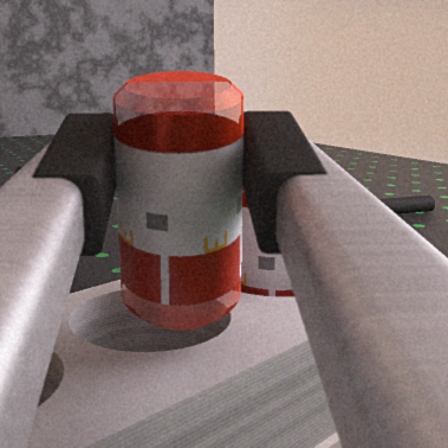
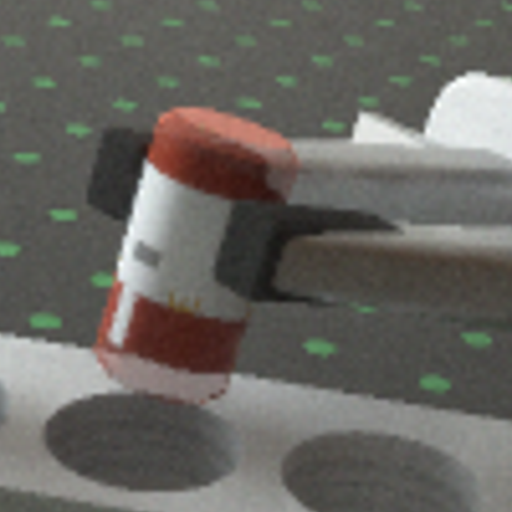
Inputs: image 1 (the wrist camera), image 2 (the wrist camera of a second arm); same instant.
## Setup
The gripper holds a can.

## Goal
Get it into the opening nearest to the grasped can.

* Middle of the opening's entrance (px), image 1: (150, 315)
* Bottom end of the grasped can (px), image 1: (180, 298)
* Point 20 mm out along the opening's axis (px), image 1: (148, 213)
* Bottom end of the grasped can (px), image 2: (157, 381)
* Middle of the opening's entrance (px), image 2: (143, 439)
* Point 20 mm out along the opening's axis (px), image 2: (155, 323)
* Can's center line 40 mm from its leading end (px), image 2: (232, 133)
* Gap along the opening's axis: 5.8 mm
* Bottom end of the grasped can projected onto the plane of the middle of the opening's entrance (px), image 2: (154, 413)
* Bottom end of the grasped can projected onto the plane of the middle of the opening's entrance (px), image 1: (181, 329)

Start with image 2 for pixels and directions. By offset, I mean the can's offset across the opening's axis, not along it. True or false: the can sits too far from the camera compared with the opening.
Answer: True

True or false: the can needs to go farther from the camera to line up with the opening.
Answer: False

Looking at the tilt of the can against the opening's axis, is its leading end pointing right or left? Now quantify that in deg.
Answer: Left, 10°

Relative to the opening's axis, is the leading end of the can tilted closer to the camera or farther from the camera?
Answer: Closer

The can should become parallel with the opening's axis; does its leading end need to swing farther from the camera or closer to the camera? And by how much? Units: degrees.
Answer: Farther, 9°

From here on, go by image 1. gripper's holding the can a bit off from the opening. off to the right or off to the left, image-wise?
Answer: to the right

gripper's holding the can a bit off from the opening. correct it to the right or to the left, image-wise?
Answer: to the left
